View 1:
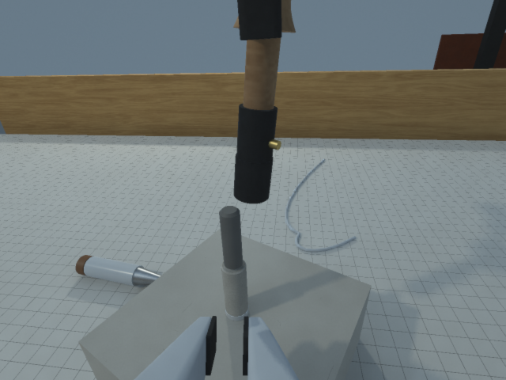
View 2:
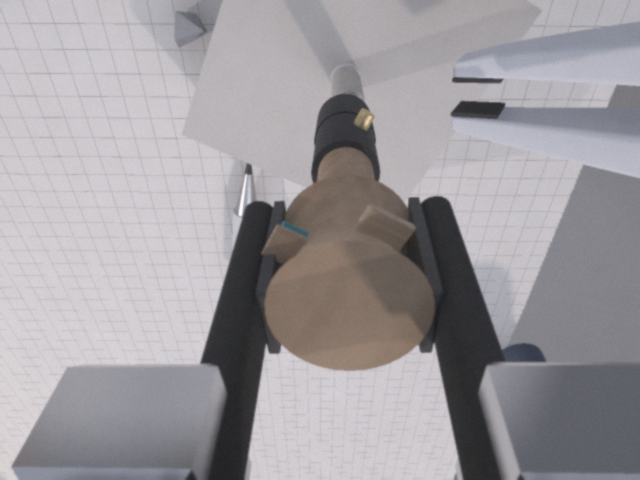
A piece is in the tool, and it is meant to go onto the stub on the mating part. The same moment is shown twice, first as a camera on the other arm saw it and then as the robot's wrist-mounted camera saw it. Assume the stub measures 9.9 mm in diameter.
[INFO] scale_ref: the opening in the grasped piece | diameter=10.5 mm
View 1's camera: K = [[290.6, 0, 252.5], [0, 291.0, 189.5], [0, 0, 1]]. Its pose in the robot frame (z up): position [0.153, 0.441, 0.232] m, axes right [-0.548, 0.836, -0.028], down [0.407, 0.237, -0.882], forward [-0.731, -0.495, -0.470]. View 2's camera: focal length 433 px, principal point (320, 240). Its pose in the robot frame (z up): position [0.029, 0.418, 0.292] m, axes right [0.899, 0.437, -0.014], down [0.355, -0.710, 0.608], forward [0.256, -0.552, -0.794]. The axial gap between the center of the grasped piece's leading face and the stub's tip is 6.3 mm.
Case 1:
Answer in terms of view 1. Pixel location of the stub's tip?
(229, 209)
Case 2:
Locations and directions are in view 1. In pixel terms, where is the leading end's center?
(251, 195)
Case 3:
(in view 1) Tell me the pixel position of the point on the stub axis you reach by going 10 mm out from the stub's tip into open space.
(227, 190)
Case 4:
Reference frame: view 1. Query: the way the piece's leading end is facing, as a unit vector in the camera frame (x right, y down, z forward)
[-0.07, 0.89, 0.46]
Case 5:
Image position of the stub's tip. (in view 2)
(352, 143)
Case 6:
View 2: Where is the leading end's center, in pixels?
(344, 121)
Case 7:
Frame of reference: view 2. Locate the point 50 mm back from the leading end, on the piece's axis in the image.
(346, 192)
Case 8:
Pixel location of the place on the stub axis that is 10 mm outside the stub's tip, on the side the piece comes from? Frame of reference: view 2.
(354, 157)
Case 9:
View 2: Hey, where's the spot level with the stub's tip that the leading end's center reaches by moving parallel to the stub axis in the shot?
(343, 113)
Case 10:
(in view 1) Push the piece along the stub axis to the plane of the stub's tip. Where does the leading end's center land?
(251, 206)
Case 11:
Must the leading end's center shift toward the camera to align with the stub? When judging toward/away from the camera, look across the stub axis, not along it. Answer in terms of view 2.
no
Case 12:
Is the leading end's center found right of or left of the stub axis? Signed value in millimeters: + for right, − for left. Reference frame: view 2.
-1.9
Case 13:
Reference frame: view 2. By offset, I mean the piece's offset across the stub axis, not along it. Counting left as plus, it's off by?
1.9 mm
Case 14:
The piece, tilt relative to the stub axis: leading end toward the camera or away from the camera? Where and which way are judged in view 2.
away
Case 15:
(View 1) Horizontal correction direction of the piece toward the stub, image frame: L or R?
L
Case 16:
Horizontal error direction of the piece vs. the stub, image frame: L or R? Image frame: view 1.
R
